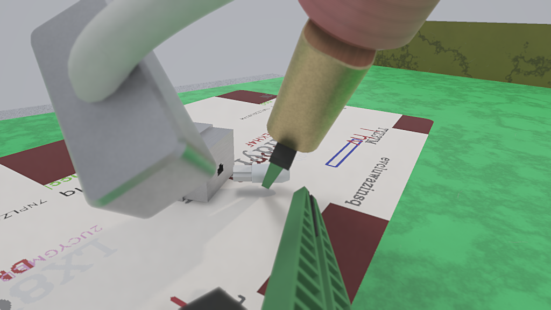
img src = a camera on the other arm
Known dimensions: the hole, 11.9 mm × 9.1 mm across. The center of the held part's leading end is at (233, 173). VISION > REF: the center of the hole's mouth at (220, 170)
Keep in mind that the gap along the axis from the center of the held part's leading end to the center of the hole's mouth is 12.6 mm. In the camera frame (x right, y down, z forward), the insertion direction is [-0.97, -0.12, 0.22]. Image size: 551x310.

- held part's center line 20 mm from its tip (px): (257, 173)
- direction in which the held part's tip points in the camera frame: [-1.00, 0.00, -0.06]
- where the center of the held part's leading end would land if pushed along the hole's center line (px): (218, 171)
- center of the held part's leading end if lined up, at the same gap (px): (234, 172)
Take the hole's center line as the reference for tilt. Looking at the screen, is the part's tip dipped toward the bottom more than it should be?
Yes
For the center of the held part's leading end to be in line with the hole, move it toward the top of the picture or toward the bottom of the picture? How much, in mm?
1.2 mm up
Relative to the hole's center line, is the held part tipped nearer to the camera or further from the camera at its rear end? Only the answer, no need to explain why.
further
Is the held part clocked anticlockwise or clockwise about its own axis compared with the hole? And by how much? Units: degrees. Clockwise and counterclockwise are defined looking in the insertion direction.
Can't tell exactly from this view: probably between 17 deg anticlockwise and 50 deg anticlockwise. I'd look again from closer, or from another side.
